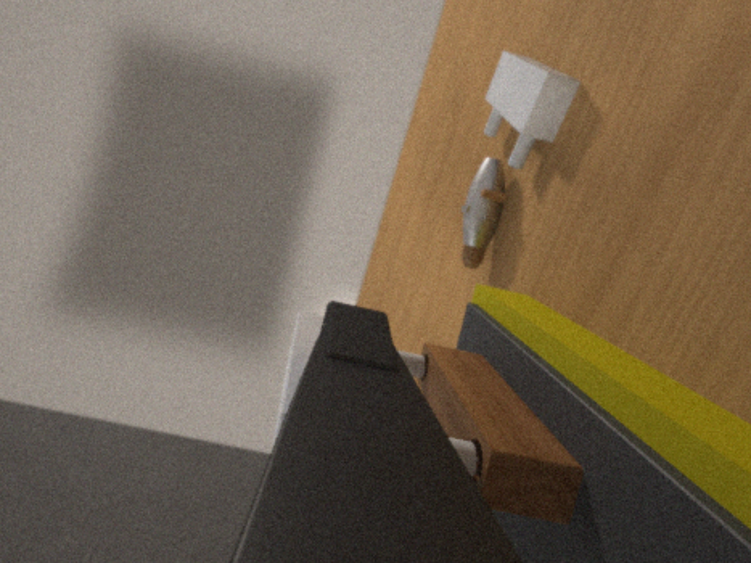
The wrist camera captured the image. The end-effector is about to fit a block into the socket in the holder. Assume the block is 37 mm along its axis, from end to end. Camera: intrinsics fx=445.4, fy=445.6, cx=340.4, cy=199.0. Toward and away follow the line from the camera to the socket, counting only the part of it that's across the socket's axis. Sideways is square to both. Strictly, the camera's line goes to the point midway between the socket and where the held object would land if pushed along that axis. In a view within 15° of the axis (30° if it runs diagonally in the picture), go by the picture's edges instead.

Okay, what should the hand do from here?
It's lined up and straight, so slide it straight in.
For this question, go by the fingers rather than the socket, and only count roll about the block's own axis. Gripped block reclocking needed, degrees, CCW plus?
-11°
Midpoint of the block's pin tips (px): x=443, y=404
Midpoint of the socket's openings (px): x=444, y=404
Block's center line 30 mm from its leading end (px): x=316, y=379
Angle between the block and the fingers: 90°
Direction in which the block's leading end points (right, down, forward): [0.97, 0.22, 0.05]
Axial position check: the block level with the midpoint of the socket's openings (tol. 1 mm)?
Yes
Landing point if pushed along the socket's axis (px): x=444, y=404
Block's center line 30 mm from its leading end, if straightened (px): x=316, y=377
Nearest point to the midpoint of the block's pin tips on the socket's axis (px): x=443, y=404
